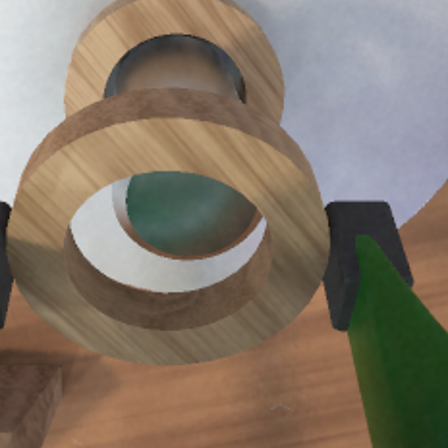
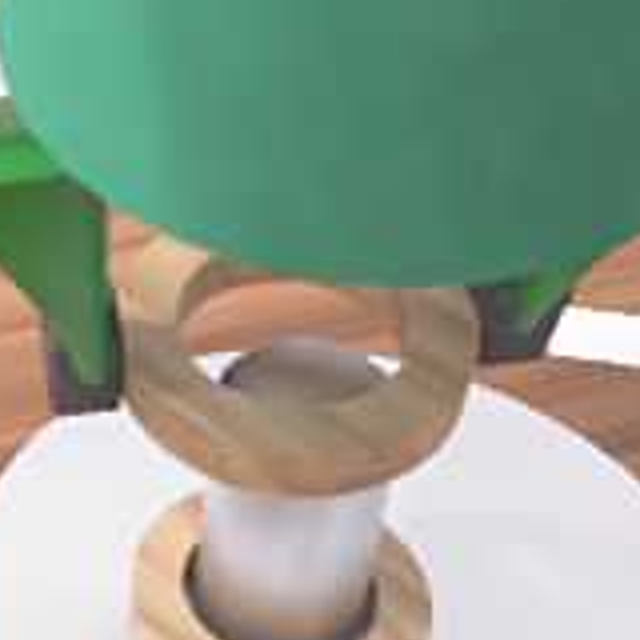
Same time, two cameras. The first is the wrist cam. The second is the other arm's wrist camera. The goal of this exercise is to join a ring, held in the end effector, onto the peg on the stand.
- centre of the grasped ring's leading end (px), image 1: (168, 221)
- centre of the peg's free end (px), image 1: (192, 201)
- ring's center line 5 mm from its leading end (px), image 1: (168, 244)
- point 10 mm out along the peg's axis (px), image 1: (198, 237)
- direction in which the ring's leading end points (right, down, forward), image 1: [0.00, -0.58, 0.81]
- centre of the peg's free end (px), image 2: (312, 387)
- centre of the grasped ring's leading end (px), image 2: (286, 360)
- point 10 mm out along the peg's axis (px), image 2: (322, 325)
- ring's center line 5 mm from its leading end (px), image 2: (290, 332)
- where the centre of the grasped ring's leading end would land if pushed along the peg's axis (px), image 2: (282, 391)
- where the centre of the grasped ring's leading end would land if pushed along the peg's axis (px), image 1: (166, 203)
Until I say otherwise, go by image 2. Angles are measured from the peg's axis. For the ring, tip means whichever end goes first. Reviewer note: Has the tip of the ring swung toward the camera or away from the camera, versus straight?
The tip has swung 8° away from the camera.
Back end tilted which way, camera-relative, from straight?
Toward the camera.
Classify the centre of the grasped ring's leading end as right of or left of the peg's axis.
left
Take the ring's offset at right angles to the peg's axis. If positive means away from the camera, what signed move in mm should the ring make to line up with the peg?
+1.5 mm
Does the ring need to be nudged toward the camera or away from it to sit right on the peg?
Away from it
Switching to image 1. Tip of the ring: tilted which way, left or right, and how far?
4° to the right
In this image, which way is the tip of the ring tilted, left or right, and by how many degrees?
Right, 4 degrees
